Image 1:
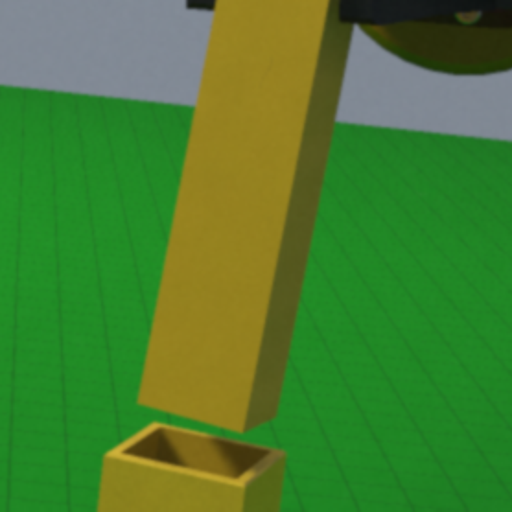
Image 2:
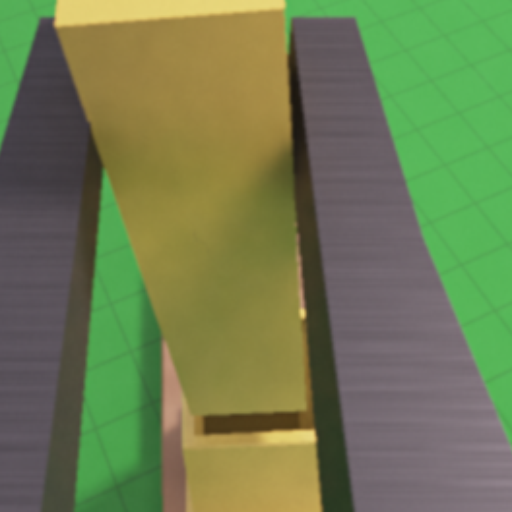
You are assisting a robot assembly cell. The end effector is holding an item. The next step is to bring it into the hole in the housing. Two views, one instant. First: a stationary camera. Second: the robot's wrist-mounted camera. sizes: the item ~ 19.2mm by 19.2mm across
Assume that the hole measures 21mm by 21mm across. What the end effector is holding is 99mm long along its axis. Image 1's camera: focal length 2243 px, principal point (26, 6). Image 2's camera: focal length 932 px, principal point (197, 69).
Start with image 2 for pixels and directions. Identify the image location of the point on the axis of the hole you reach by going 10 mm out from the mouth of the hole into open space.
(251, 349)

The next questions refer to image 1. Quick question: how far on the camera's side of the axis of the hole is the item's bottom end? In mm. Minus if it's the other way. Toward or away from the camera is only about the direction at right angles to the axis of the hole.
0.0

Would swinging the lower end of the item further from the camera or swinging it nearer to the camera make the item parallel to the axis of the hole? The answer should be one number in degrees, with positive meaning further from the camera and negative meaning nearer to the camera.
+3

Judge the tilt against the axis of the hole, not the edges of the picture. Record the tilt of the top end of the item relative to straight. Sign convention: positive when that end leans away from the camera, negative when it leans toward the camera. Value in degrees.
3°

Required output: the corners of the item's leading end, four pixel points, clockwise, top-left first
(137, 403), (174, 388), (276, 417), (242, 433)

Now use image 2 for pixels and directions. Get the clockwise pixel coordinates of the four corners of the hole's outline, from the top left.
(191, 323), (304, 317), (317, 430), (194, 435)

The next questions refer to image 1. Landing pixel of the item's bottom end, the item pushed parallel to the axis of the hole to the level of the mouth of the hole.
(202, 452)

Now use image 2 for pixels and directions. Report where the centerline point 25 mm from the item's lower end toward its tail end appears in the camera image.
(234, 294)

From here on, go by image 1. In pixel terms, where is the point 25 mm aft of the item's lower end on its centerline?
(235, 269)

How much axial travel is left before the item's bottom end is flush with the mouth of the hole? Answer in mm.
7.6 mm

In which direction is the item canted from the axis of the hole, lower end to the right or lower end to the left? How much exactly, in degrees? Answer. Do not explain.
4° left

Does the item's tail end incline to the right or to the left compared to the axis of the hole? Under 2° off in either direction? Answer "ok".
Right

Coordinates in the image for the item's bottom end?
(207, 410)

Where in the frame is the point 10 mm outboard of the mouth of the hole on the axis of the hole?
(203, 395)

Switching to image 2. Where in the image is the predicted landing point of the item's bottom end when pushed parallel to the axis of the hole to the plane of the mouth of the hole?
(246, 375)

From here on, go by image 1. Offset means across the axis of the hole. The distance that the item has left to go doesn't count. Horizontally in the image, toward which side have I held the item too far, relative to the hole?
The right.

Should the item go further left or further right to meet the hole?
left

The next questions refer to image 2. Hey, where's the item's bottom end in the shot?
(246, 356)

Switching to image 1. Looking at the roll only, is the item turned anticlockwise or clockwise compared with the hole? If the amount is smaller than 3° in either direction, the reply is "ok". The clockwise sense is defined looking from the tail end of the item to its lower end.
ok

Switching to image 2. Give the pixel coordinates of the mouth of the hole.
(251, 374)

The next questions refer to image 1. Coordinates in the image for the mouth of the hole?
(197, 452)

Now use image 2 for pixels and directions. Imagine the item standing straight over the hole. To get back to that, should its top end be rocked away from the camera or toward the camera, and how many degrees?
Away from the camera, 4 degrees.

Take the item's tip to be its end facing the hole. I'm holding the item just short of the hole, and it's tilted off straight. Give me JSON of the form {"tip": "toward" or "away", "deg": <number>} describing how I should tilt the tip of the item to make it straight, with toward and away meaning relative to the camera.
{"tip": "toward", "deg": 4}
